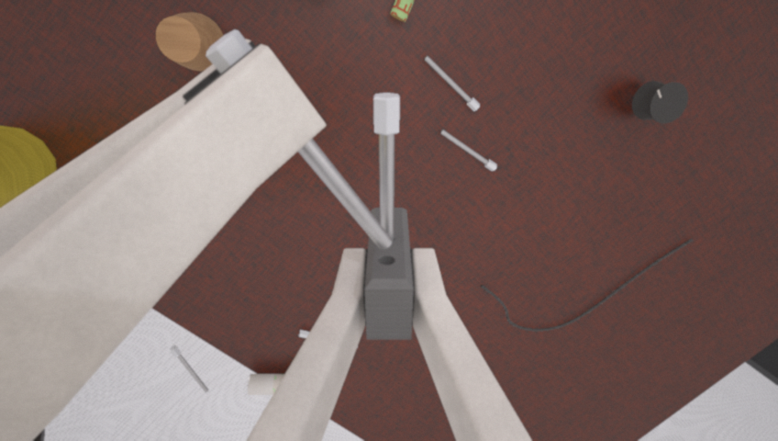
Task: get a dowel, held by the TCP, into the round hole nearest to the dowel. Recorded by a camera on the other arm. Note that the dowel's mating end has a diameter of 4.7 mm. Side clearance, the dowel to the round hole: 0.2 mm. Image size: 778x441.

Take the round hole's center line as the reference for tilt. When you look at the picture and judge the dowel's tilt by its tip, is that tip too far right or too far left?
The tip is too far right.
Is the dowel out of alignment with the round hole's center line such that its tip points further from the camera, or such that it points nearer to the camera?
further
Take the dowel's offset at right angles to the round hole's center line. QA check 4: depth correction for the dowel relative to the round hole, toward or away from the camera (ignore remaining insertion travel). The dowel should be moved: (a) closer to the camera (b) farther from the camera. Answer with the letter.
b
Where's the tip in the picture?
(385, 244)
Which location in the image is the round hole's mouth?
(386, 259)
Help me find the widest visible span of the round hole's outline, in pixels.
16
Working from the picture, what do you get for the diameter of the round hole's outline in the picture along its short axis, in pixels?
9
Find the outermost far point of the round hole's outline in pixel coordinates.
(386, 255)
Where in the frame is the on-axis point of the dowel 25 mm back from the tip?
(339, 187)
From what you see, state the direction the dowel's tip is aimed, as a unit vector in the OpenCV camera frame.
[0.48, 0.63, 0.61]
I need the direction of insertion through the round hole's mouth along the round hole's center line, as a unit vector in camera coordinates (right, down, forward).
[0.00, 0.87, 0.49]
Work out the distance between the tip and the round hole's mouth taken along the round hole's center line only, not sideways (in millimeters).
6.8
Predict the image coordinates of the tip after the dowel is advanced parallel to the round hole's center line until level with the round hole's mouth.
(386, 262)
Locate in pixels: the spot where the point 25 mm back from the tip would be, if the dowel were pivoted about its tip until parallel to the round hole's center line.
(385, 166)
